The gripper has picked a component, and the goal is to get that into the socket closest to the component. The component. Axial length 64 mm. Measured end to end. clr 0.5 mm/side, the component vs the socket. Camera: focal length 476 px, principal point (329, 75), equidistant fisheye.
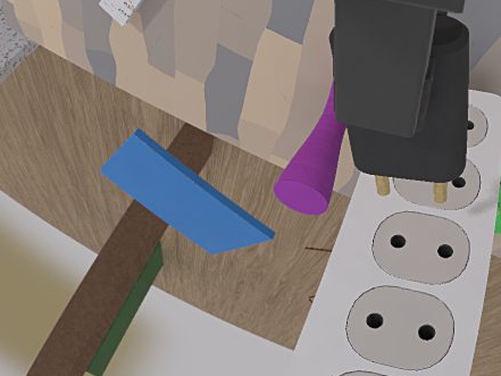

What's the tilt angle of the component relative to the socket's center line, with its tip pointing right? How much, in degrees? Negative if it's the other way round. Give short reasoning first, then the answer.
Tip at (411, 195)
20 mm back along its center line: (408, 154)
If it were straight, that would be at (416, 158)
The difference has a component of 8.5 px left
At about 3.35 px/mm, that's 8.5 / 3.35 = 2.5 mm
Its rear end leans asin(2.5 / 20) = 7° that way, so its tip points right
=> 7
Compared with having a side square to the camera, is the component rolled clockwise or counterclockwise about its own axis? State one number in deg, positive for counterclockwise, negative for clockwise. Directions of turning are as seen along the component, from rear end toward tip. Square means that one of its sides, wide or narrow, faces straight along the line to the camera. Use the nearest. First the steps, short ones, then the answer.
Across its tip, its midline runs from (377, 191) to (446, 199)
Square to the camera, that would run from (376, 198) to (446, 192)
So it's rolled about 15° clockwise
=> -15
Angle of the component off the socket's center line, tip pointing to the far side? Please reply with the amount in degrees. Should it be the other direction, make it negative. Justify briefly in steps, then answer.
If it were straight, the component would be seen about 34° from end-on
It's seen about 38° from end-on
Its rear end leans 38 - 34 = 4° to the far side, so its tip points to the near side
=> -4
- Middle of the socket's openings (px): (421, 246)
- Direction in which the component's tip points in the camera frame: [0.17, 0.79, 0.59]
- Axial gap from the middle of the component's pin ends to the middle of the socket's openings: 36.5 mm
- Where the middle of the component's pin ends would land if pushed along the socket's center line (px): (404, 247)
